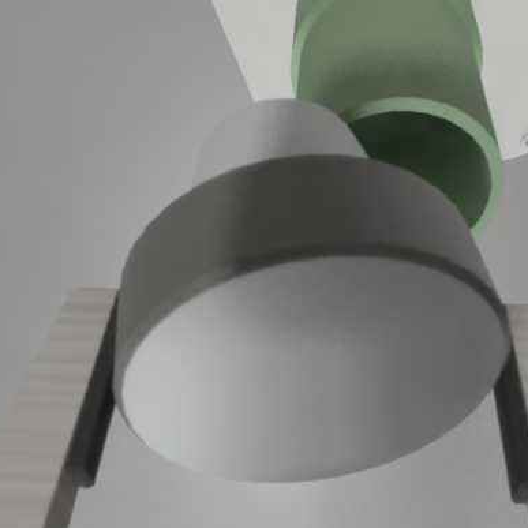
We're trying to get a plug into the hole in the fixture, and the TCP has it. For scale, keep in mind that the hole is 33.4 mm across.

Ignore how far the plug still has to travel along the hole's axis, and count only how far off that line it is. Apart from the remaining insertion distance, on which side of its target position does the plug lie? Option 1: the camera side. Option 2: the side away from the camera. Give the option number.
1
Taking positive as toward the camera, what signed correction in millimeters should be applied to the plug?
-10.2 mm
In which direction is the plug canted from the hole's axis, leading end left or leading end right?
Left
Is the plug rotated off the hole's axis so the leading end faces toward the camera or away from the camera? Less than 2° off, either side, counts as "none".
none
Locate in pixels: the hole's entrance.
(394, 195)
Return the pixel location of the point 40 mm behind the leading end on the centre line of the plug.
(316, 377)
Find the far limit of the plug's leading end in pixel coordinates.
(284, 233)
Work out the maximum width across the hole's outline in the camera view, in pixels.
191 px
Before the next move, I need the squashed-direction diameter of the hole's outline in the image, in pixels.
151 px
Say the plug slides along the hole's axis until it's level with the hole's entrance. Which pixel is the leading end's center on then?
(282, 145)
